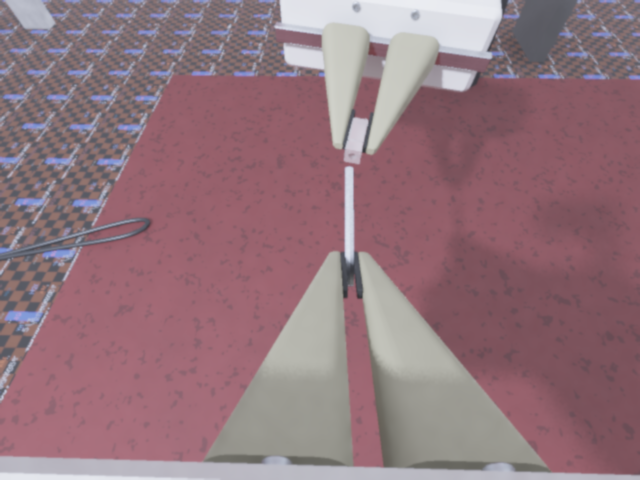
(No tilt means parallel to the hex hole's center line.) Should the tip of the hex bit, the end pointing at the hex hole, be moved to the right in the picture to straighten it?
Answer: Yes

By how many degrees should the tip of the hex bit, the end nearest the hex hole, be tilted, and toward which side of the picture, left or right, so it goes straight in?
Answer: 12° to the right

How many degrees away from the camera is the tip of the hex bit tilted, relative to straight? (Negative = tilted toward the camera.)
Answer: -9°

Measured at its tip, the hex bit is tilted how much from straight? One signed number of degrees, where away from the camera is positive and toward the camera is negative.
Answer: -9°

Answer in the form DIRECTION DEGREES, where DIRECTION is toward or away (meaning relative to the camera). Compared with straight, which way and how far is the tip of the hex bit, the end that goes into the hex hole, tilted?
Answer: toward 9

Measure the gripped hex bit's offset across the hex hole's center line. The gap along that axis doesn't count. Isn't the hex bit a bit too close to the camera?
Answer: Yes

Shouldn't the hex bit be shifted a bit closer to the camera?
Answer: No
